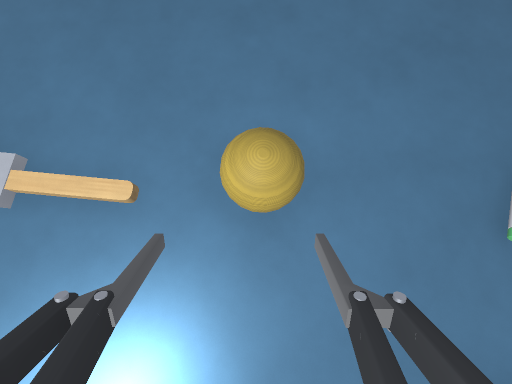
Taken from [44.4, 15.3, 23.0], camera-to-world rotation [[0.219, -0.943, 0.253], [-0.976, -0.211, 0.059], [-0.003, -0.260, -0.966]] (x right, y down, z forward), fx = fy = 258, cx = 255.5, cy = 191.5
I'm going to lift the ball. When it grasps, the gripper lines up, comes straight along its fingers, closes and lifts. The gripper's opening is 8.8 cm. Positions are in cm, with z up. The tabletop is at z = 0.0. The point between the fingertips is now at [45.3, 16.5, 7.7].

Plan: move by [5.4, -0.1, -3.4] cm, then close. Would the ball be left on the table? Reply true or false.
false

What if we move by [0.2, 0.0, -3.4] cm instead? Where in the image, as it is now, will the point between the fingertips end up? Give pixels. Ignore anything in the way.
[243, 241]

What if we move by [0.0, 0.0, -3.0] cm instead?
[242, 243]

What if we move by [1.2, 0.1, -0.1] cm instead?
[242, 221]

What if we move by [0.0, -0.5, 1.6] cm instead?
[247, 240]

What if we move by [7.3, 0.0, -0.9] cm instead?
[265, 137]

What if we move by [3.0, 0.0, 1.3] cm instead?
[250, 186]

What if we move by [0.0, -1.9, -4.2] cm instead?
[268, 250]

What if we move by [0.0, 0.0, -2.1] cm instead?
[241, 242]
